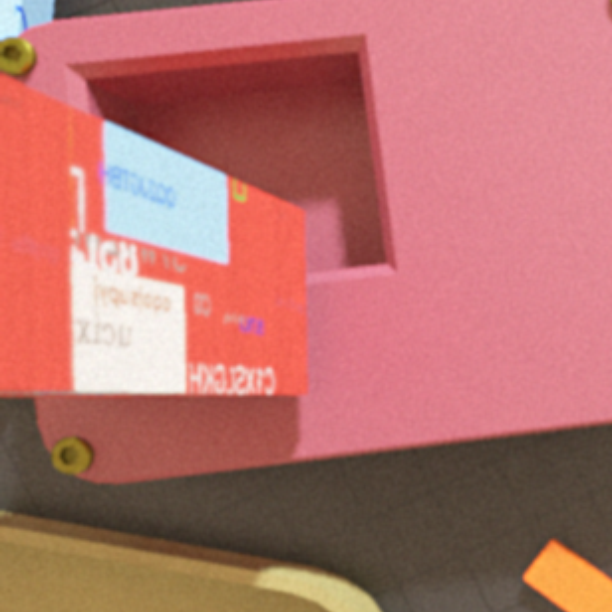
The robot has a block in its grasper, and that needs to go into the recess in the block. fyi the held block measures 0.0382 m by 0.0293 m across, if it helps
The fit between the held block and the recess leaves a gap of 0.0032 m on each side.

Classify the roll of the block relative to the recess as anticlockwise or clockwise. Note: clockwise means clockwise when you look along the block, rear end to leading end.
clockwise
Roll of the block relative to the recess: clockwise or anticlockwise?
clockwise
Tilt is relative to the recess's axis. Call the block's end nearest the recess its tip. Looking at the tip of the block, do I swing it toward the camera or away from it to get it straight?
Away
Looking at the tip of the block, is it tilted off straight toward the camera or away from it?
Toward
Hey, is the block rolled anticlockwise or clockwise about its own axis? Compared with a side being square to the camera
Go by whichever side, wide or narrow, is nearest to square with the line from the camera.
anticlockwise
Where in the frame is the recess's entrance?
(232, 170)
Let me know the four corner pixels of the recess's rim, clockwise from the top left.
(78, 75), (355, 47), (384, 263), (109, 294)
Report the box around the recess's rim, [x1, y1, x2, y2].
[78, 47, 384, 294]
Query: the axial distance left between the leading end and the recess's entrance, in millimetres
4.1
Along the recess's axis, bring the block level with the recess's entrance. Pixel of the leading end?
(198, 306)
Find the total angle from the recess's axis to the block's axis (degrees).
3
